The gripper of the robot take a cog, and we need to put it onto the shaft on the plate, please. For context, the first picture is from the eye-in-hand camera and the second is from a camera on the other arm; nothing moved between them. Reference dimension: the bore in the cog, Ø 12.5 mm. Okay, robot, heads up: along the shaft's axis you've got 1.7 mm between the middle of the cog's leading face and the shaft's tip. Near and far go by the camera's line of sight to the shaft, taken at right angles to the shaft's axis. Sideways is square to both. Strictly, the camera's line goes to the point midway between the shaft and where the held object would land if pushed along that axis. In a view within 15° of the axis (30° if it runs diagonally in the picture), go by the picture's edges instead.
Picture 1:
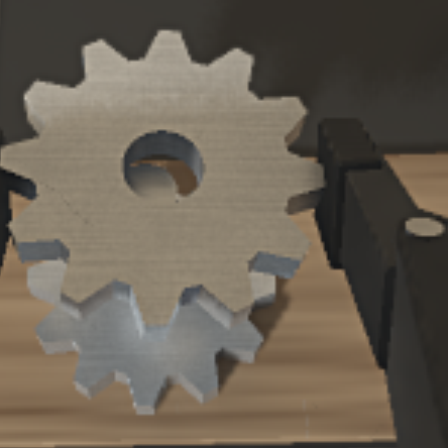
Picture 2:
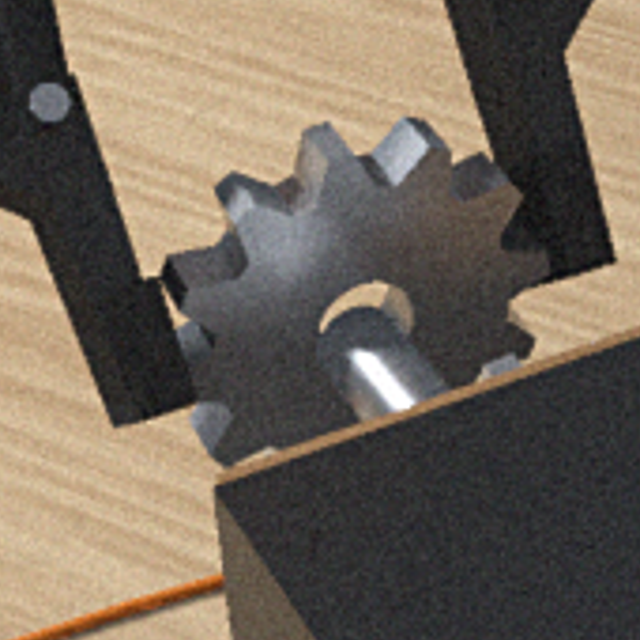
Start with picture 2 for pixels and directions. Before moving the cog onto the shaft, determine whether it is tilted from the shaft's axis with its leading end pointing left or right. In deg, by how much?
left, 3°

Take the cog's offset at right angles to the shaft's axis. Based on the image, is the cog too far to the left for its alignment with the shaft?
No

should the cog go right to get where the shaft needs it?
no
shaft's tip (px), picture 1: (145, 192)
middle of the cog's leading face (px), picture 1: (160, 189)
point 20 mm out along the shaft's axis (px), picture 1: (141, 133)
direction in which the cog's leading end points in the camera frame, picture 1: [-0.03, 0.46, 0.89]
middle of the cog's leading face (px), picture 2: (366, 326)
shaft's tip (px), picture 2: (354, 341)
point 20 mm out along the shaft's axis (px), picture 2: (288, 261)
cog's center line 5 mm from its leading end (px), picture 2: (351, 305)
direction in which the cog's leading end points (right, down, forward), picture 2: [0.41, 0.50, -0.76]
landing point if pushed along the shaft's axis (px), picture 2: (372, 333)
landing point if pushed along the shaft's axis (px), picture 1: (160, 193)
